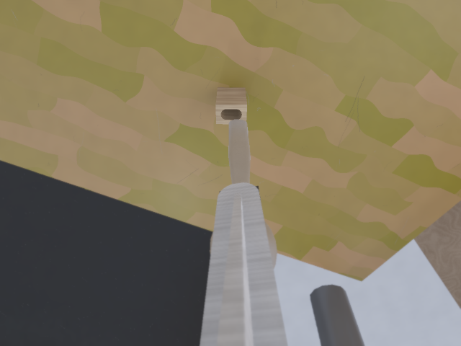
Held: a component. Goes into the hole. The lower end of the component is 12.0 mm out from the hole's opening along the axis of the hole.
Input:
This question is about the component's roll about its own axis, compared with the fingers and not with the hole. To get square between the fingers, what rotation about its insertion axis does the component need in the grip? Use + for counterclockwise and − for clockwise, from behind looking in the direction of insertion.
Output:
12°
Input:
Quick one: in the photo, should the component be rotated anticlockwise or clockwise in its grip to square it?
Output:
It should be rotated anticlockwise in its grip.
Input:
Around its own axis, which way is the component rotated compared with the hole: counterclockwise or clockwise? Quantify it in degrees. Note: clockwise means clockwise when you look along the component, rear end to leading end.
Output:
clockwise, 1°
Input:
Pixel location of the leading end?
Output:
(237, 121)
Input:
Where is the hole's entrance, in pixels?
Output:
(231, 114)
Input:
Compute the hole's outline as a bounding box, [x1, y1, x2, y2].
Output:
[220, 109, 241, 119]
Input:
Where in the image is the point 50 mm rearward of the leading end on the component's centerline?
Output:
(239, 159)
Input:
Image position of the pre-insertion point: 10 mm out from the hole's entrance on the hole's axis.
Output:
(231, 120)
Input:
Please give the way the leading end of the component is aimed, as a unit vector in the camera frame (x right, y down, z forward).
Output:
[0.00, -0.59, 0.81]
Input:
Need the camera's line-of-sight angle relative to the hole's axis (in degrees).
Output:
24°
